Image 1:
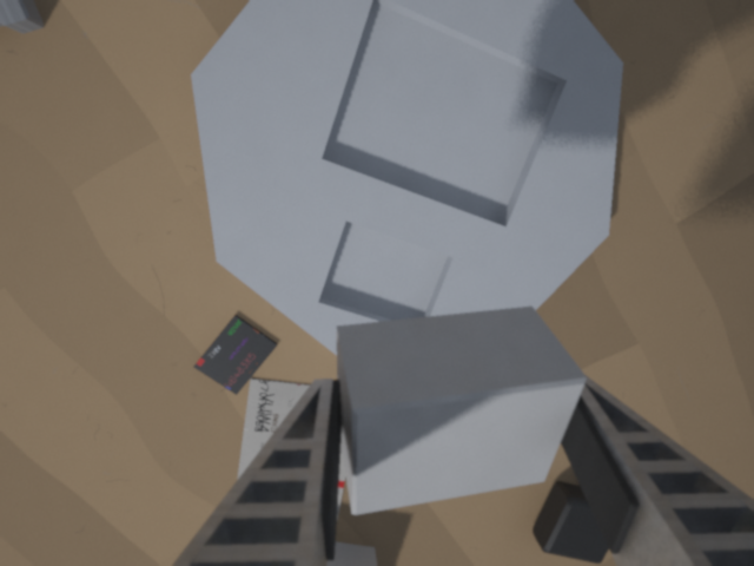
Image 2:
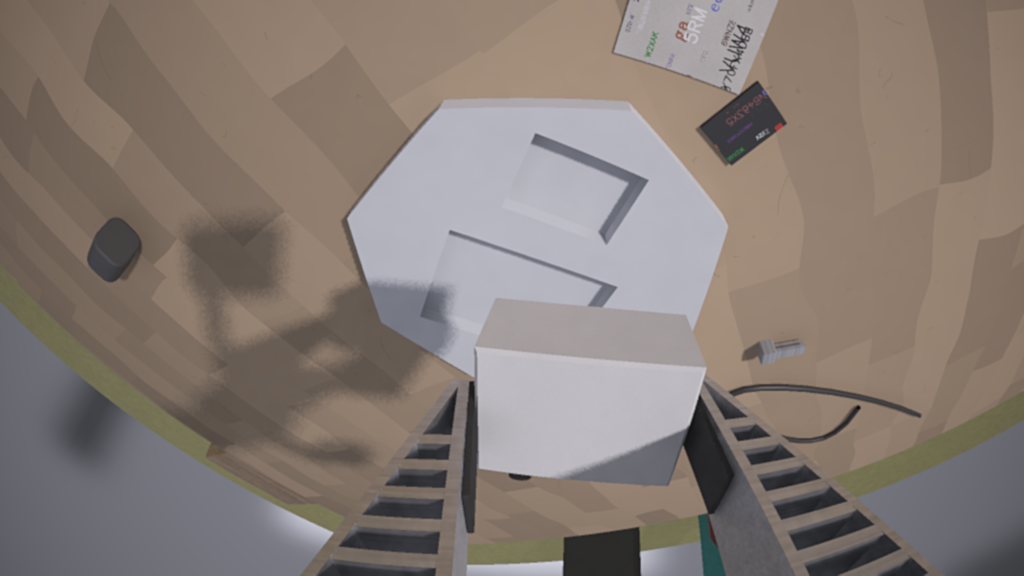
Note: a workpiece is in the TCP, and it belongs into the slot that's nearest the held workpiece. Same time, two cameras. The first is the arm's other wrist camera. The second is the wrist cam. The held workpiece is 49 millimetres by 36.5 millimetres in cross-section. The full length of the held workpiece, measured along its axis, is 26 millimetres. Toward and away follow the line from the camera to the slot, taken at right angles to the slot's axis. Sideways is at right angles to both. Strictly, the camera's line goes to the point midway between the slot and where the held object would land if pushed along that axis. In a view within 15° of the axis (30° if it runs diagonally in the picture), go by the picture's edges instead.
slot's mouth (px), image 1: (386, 280)
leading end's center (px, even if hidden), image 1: (429, 367)
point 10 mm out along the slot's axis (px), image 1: (389, 285)
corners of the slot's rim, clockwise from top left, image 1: (346, 220), (453, 257), (422, 334), (318, 302)
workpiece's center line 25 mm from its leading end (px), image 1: (462, 448)
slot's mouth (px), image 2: (574, 193)
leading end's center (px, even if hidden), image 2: (584, 365)
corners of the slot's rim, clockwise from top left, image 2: (535, 132), (649, 180), (606, 245), (501, 207)
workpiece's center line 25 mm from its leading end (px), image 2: (582, 425)
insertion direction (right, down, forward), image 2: [0.08, -0.70, 0.71]
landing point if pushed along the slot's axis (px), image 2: (576, 190)
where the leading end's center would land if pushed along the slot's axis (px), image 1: (384, 283)
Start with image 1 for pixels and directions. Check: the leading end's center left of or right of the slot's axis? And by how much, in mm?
left, 1.2 mm
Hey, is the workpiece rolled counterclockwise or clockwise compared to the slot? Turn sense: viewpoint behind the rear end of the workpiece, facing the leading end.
counterclockwise
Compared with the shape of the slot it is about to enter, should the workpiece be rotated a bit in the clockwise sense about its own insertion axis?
Yes
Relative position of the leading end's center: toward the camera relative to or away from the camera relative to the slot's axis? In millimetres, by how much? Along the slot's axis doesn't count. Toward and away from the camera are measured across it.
away, 1.1 mm
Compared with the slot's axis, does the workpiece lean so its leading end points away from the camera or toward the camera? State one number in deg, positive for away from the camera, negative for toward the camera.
-20
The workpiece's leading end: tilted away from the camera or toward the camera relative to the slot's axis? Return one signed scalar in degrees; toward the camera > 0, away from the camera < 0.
20
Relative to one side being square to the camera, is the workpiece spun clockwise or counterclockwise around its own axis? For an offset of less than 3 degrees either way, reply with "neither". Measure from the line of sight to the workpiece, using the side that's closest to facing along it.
clockwise
